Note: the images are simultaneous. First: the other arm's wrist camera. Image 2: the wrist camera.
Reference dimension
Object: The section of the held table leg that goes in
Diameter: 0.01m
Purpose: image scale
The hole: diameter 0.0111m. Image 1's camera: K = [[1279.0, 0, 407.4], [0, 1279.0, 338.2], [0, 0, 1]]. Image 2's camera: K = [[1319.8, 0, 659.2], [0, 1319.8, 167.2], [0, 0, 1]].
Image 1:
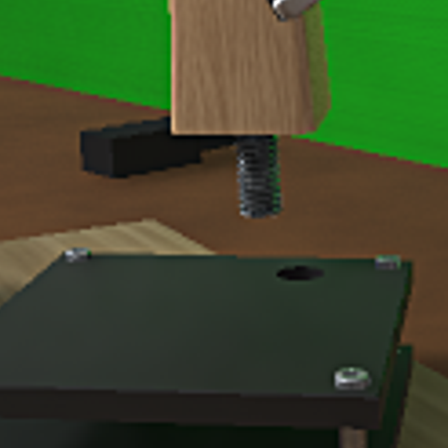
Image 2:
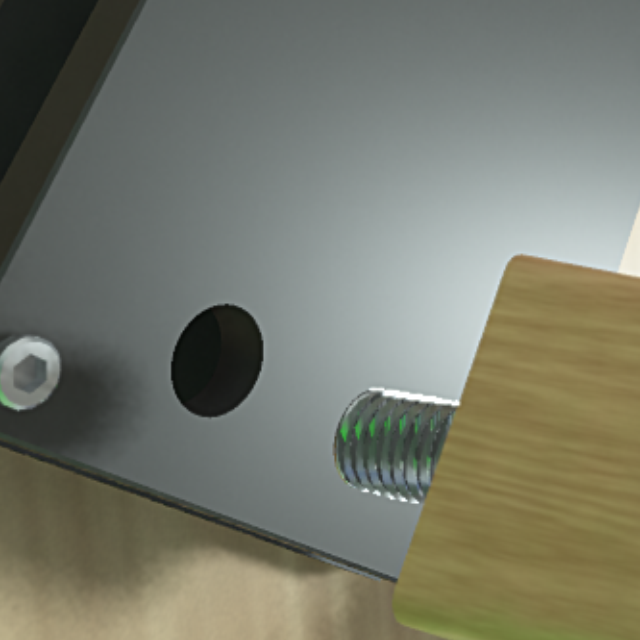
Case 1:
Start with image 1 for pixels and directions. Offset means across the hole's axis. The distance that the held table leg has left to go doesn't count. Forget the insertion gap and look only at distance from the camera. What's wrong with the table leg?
Too far from the camera.
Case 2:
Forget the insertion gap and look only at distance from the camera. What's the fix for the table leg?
Move it toward the camera.
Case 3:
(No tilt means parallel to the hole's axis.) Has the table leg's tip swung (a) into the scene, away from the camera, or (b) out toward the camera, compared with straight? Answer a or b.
a
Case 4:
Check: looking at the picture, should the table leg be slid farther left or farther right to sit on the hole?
Farther right
